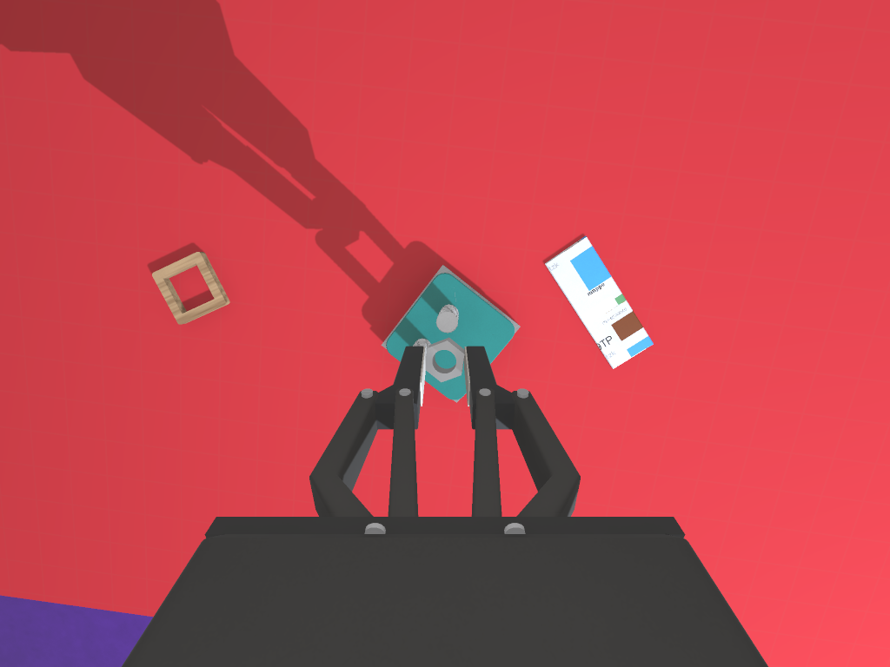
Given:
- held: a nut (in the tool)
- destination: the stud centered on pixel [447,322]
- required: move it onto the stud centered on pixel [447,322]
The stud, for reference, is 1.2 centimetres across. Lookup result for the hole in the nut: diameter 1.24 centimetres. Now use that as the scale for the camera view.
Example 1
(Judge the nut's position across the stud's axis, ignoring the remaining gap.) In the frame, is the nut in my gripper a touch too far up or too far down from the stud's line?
down
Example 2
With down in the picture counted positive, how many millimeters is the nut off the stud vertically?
18.8 mm
